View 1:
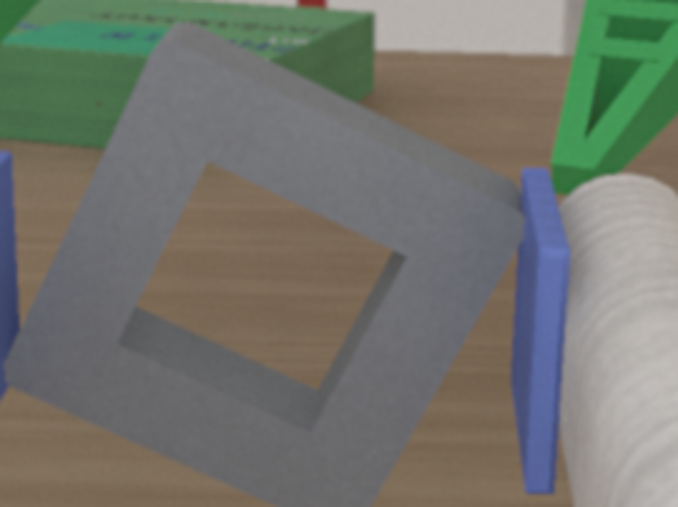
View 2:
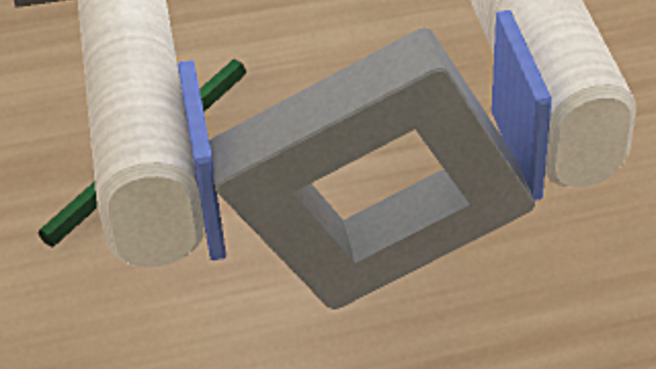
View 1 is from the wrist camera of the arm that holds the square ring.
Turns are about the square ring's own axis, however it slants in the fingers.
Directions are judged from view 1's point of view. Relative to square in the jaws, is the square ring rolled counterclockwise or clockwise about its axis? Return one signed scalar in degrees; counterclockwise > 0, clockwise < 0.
-25

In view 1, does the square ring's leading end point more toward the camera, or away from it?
Away

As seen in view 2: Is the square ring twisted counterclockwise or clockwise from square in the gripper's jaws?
Counterclockwise

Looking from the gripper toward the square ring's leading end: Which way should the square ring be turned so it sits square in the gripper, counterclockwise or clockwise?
Counterclockwise
